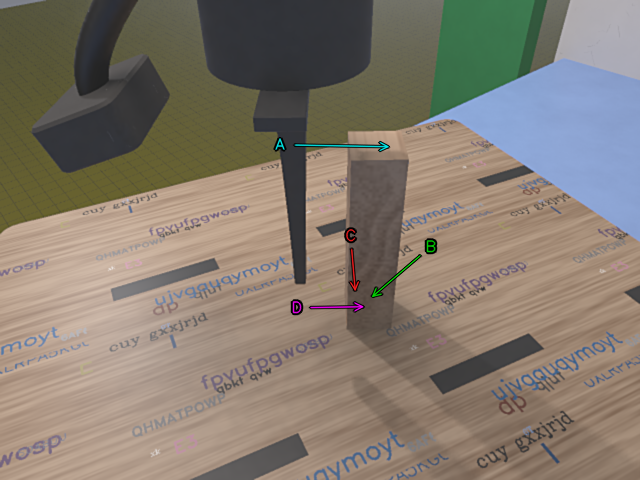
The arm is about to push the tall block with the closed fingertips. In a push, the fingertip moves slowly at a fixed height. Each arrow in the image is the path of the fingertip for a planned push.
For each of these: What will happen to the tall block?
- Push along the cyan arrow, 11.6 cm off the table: It starts to tip over.
